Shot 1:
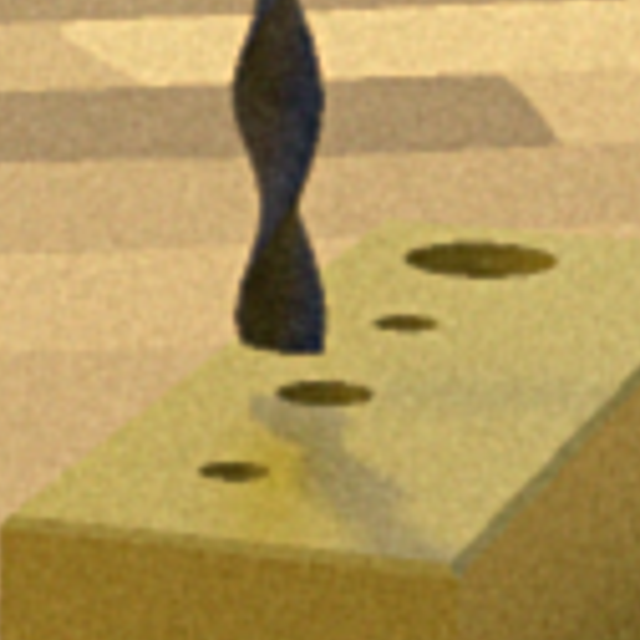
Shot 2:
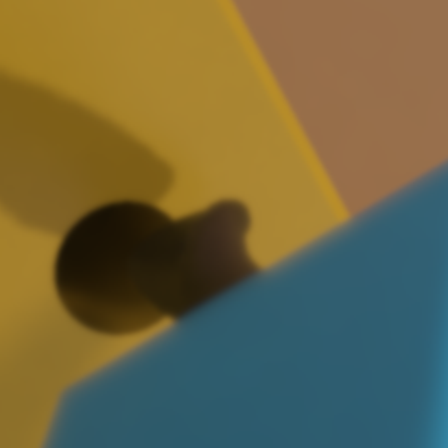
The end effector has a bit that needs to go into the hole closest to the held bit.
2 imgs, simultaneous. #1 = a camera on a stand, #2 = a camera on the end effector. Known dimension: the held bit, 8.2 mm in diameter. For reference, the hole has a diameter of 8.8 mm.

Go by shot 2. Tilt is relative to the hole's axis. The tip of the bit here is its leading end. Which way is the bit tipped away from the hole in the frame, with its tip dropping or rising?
dropping
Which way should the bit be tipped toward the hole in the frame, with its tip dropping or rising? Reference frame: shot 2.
rising
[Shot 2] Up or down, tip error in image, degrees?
Down 4°
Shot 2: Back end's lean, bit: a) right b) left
b
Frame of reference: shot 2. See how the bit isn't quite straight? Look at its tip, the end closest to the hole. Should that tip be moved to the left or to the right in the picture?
Left
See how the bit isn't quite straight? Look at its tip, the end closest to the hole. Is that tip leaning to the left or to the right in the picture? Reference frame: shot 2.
Right
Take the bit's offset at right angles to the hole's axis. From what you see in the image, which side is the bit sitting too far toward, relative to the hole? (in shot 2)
The right
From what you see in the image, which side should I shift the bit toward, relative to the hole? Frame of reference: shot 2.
The left
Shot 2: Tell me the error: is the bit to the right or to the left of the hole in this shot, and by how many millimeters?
To the right, 3.1 millimeters
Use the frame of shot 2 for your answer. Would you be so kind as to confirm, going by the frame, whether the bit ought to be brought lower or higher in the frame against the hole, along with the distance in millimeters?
Lower, 2.3 mm
